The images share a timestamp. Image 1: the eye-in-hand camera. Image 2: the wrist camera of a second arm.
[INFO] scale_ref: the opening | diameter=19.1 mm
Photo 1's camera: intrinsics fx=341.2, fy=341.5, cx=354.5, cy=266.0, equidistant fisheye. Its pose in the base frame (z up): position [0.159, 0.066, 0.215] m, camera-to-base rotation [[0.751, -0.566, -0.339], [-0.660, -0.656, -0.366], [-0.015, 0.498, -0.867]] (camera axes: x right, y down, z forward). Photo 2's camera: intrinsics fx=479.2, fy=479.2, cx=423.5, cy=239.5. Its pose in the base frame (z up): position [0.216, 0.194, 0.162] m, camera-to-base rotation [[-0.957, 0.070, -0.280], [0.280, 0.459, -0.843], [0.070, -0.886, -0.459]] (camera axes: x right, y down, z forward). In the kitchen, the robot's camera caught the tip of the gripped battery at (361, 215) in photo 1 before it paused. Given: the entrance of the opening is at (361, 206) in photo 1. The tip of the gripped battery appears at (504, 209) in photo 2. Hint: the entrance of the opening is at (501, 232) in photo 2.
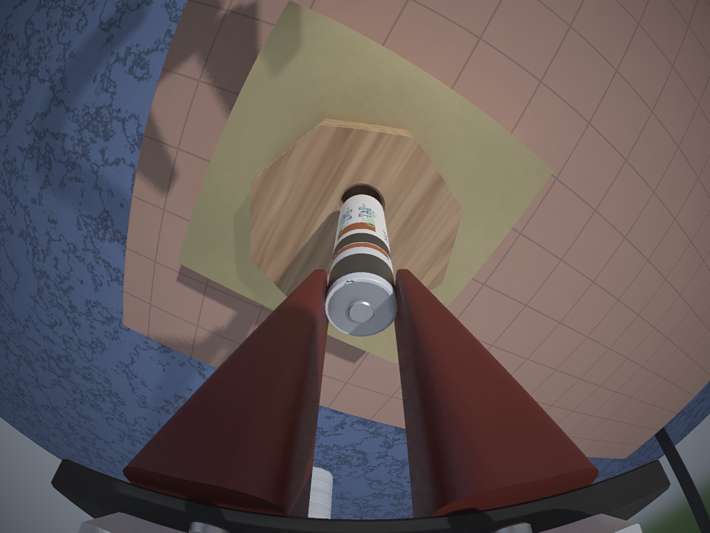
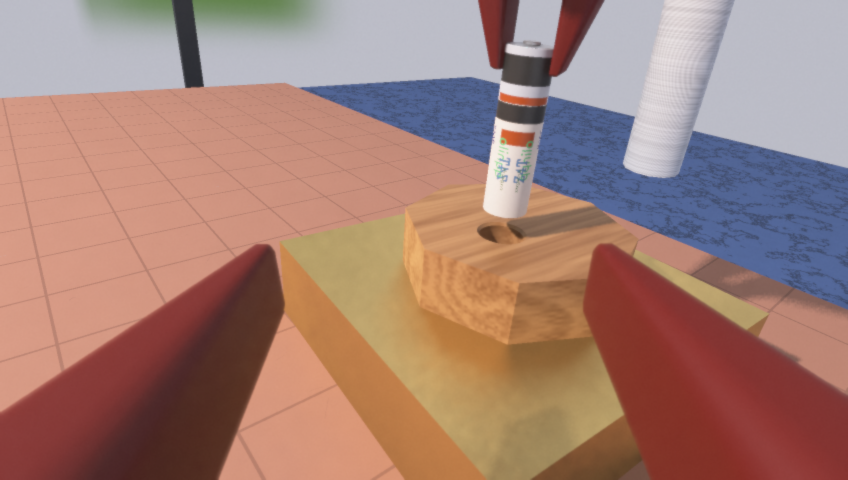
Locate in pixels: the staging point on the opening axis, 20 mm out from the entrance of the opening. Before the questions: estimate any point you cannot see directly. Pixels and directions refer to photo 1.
(361, 223)
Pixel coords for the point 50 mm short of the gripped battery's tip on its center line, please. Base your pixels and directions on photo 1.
(361, 278)
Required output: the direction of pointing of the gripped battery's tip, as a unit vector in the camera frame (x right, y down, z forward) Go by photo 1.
[0.02, -0.49, 0.87]
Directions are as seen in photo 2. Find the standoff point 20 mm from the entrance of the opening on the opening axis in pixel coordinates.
(508, 189)
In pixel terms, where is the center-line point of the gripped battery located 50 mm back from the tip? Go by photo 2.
(524, 87)
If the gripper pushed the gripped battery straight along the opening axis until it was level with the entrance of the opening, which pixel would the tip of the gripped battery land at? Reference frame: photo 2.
(500, 232)
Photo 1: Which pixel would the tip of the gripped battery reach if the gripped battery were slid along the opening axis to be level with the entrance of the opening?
(361, 206)
